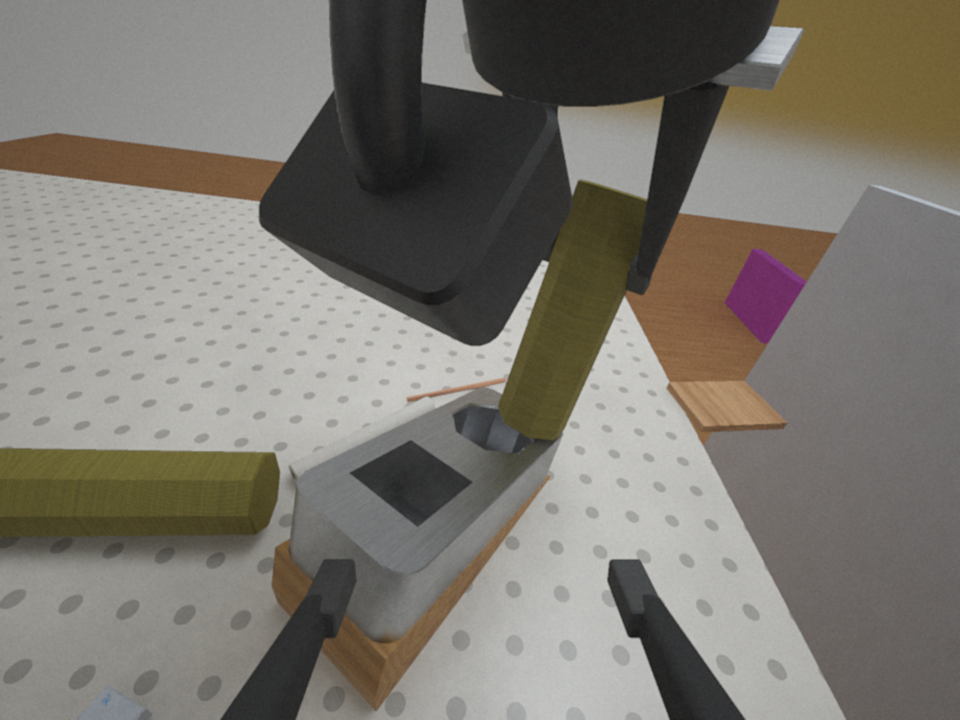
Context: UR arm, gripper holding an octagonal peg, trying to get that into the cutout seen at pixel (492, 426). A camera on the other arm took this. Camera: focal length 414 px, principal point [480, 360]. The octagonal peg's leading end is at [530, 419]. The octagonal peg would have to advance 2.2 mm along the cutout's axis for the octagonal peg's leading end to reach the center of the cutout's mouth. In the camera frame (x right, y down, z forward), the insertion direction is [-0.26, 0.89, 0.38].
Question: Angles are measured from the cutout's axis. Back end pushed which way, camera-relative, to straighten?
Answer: Away from the camera.

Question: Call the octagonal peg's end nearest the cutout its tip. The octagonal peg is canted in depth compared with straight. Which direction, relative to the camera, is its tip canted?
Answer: Away from the camera

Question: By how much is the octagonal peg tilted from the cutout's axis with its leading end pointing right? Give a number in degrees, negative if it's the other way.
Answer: -1

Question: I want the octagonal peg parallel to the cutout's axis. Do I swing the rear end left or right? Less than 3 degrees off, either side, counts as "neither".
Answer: neither

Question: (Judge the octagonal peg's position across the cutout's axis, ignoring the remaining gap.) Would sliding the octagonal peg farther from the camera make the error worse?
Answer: Yes

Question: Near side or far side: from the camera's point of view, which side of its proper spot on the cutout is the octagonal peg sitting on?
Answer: Far side

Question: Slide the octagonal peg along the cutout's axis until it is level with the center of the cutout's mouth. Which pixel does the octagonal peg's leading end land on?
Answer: [529, 422]
